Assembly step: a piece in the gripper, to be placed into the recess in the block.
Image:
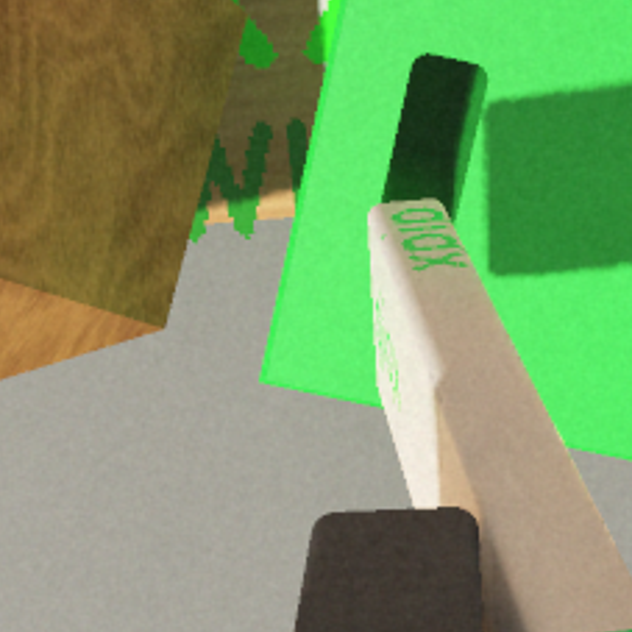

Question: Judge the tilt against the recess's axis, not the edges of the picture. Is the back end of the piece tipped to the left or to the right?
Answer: right

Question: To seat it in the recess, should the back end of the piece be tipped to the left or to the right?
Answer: left

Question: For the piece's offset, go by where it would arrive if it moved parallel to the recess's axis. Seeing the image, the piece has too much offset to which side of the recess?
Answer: The left

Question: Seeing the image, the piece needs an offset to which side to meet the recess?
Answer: The right

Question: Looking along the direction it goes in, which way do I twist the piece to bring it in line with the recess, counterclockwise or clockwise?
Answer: Twist it 15.4° clockwise.

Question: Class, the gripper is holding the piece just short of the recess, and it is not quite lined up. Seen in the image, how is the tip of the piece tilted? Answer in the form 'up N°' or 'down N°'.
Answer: up 2.3°

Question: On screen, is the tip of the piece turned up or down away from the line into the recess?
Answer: up

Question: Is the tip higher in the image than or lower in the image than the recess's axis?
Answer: lower

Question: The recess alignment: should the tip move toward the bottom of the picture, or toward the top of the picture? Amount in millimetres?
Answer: 7 mm up

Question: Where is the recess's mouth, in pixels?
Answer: [432, 150]

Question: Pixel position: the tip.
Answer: [409, 296]

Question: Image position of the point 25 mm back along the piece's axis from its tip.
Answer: [451, 401]

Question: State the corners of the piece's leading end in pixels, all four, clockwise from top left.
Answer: [374, 209], [435, 203], [443, 381], [384, 387]

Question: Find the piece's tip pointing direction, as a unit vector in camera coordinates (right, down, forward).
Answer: [-0.18, -0.28, 0.94]

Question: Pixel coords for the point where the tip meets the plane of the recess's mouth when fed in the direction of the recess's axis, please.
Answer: [416, 216]

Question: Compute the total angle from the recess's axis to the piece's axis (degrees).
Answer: 9.3
